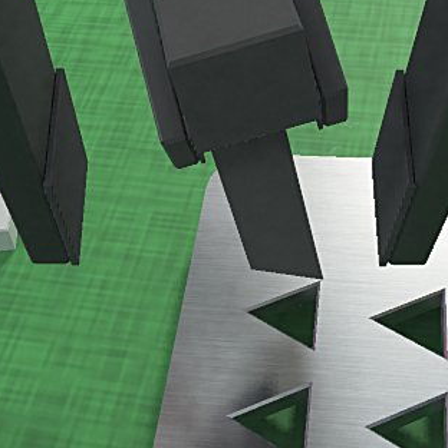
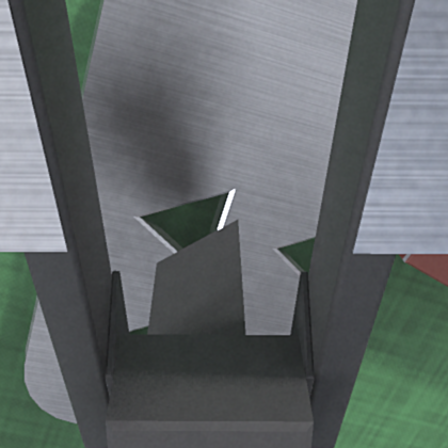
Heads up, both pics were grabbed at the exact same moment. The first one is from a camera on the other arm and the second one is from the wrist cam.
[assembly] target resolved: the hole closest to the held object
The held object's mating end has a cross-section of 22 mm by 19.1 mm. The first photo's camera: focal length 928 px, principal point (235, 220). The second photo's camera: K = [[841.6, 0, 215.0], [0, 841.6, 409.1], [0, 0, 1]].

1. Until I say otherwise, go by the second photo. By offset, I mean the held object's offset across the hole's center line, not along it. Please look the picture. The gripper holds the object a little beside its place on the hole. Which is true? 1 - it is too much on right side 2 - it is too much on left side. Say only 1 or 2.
1

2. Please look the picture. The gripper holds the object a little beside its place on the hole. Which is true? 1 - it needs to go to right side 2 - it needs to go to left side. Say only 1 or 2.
2

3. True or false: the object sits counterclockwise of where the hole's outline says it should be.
True.

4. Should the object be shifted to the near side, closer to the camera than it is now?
No

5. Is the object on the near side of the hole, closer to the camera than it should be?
Yes

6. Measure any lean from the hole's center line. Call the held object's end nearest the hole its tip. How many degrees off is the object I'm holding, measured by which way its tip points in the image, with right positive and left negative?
8°

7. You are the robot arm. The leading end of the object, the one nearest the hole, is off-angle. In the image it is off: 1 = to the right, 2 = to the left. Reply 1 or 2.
1

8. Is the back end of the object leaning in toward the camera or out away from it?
toward
